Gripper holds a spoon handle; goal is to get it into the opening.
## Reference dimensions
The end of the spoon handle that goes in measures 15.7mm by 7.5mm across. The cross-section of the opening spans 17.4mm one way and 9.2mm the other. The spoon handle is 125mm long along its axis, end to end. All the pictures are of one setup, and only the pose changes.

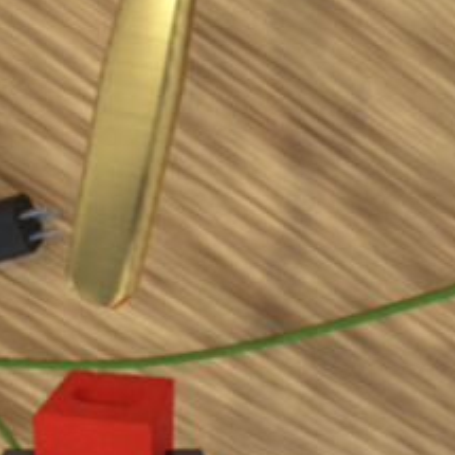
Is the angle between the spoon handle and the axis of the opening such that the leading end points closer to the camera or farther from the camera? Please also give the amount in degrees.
2 degrees farther
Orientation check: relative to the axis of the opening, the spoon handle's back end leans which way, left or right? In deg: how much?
13 degrees right
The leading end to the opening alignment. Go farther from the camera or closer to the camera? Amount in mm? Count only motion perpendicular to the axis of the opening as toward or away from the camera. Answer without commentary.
4 mm farther
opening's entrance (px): x=108, y=395
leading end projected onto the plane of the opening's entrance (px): x=100, y=403

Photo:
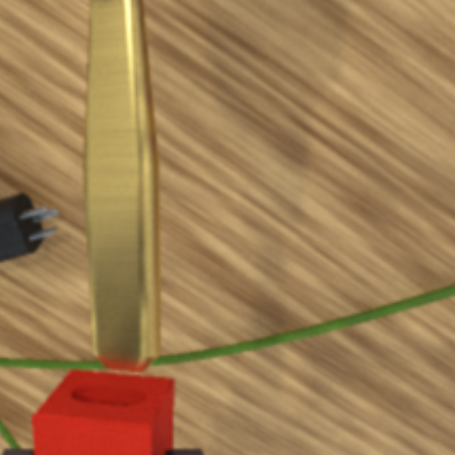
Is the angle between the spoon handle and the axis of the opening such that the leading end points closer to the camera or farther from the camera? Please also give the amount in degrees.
3 degrees closer
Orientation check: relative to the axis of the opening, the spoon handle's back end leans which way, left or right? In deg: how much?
1 degree left
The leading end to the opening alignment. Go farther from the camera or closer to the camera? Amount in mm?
1 mm farther
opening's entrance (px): x=108, y=395
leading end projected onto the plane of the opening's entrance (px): x=126, y=397

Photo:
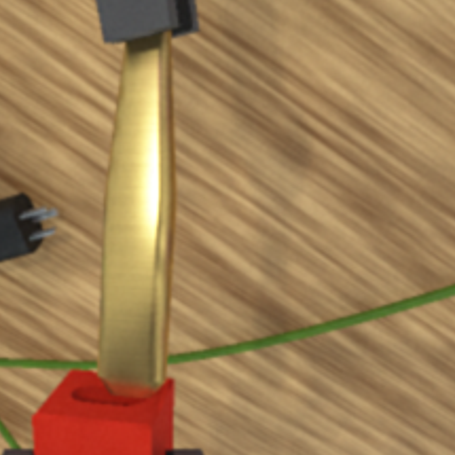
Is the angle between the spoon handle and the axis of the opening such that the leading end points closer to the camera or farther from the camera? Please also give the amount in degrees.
13 degrees closer
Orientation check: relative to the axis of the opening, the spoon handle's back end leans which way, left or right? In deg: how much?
3 degrees right
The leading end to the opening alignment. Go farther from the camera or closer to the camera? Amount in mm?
1 mm farther
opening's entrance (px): x=108, y=395
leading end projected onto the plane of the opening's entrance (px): x=130, y=397

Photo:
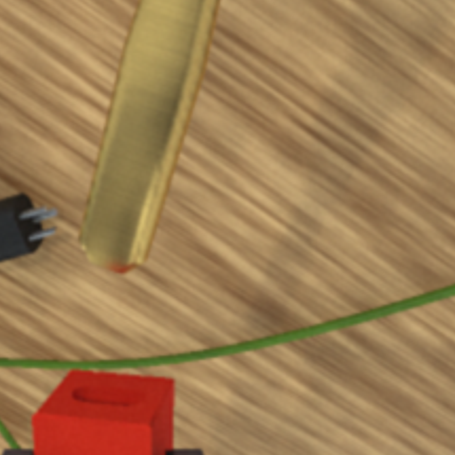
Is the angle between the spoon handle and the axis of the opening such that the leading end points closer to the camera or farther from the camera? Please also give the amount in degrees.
12 degrees farther
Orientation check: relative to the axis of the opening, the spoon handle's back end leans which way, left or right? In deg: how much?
15 degrees right
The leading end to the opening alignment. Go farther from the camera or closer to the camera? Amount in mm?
7 mm closer
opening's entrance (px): x=108, y=395
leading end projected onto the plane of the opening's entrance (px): x=110, y=383

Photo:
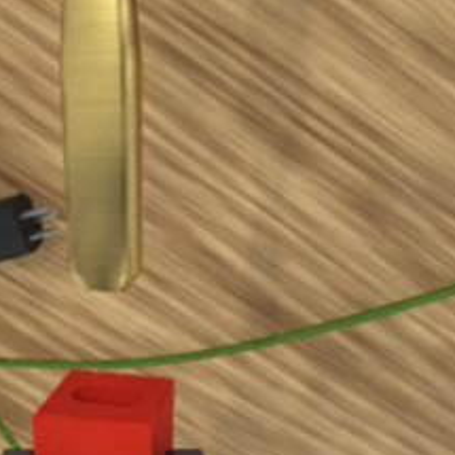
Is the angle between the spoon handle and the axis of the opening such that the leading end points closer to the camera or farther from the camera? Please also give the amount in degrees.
0 degrees
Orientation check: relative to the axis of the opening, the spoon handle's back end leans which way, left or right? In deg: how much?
0 degrees
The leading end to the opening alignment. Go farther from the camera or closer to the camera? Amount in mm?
0 mm
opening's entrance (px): x=108, y=395
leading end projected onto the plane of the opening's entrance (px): x=108, y=395

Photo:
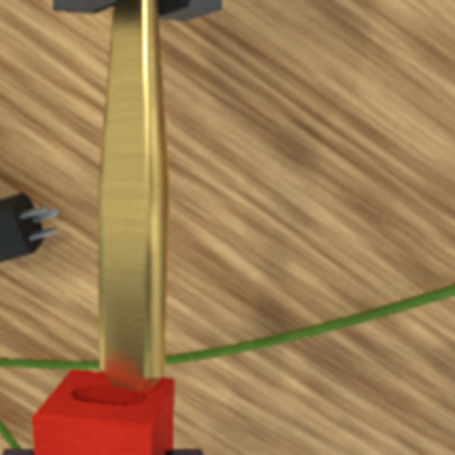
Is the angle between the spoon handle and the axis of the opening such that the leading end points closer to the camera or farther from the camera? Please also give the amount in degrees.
5 degrees closer
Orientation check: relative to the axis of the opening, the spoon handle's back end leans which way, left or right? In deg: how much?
1 degree right
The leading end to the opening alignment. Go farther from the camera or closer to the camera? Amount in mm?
1 mm farther
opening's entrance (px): x=108, y=395
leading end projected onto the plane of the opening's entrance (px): x=131, y=397

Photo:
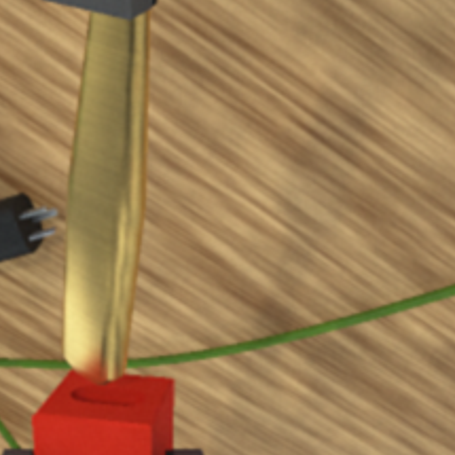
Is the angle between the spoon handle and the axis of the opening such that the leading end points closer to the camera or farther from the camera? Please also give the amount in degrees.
19 degrees farther
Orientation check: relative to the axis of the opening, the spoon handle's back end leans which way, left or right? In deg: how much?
5 degrees right
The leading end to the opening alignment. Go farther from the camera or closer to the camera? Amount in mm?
3 mm farther
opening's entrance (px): x=108, y=395
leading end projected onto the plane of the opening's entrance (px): x=93, y=401

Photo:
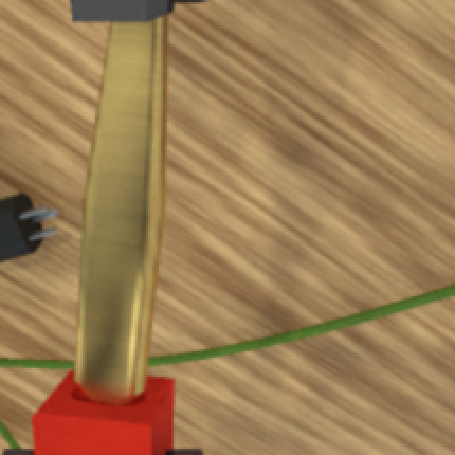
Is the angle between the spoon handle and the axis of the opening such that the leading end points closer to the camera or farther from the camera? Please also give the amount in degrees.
7 degrees farther
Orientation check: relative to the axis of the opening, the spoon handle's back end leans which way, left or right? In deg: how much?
5 degrees right
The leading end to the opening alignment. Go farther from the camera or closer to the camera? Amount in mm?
5 mm farther
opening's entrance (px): x=108, y=395
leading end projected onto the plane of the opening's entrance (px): x=108, y=405
